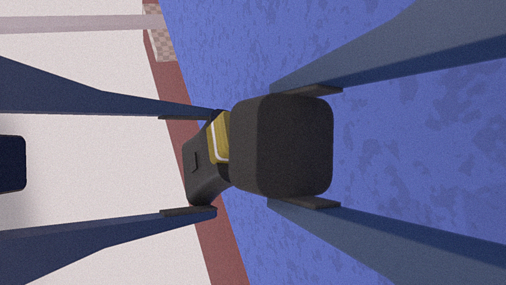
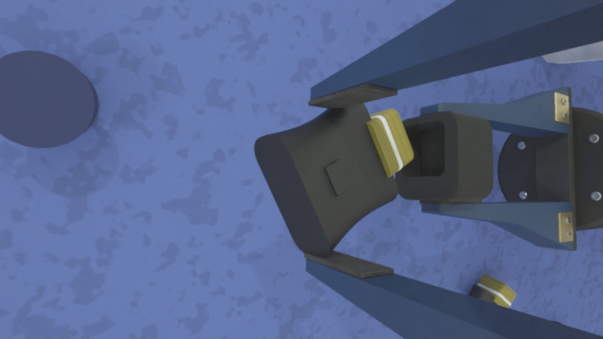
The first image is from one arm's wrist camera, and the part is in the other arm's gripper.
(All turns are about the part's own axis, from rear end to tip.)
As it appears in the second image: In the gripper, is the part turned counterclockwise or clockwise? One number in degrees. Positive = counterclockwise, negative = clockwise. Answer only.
8

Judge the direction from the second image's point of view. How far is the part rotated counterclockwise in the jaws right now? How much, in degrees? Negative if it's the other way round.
8

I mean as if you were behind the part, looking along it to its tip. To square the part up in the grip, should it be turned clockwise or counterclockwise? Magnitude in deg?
8° clockwise

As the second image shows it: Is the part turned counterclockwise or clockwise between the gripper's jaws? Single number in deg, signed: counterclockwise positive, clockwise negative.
8
